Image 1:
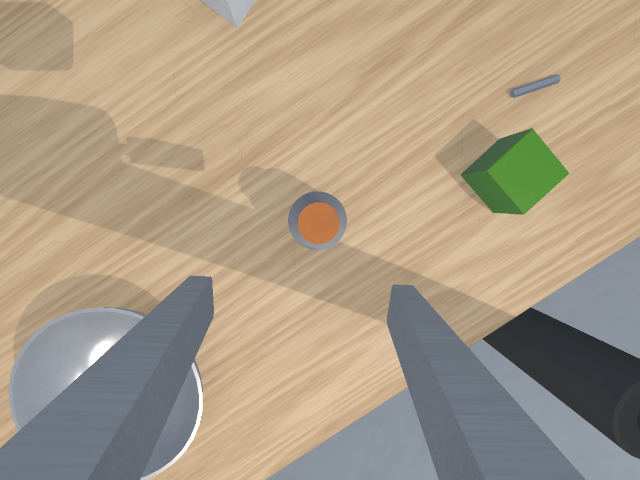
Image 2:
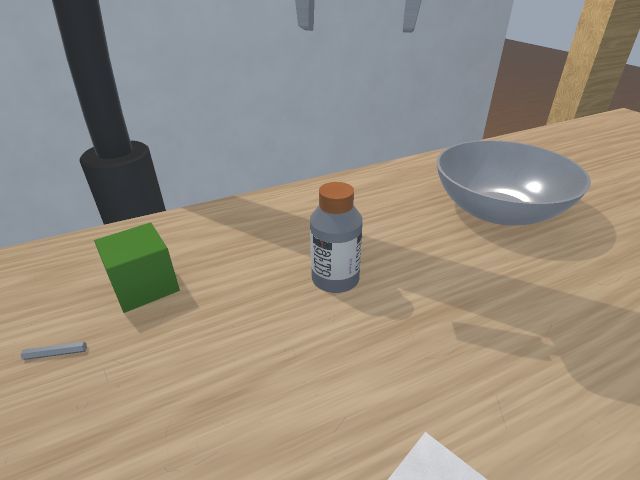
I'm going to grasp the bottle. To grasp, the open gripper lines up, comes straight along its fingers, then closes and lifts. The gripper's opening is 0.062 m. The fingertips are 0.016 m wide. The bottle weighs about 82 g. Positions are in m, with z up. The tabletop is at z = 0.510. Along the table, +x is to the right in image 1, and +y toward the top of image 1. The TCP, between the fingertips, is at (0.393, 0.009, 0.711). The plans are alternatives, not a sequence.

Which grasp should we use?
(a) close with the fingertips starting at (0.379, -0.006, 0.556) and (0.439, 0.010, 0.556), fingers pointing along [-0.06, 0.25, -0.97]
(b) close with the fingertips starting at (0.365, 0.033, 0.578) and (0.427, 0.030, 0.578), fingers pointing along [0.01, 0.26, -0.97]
(b)
